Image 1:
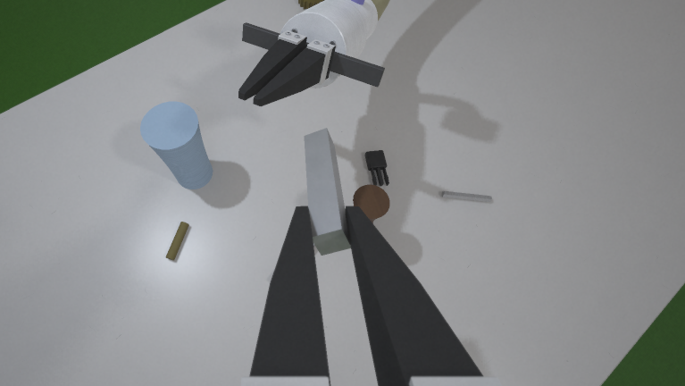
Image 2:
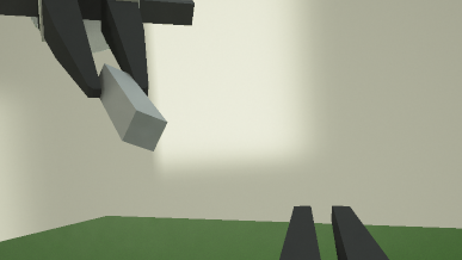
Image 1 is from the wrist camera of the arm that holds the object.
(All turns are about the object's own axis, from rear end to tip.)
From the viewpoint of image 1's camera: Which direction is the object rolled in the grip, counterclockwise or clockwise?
counterclockwise

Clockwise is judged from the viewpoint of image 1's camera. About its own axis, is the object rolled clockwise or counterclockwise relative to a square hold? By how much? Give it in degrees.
counterclockwise, 24 deg
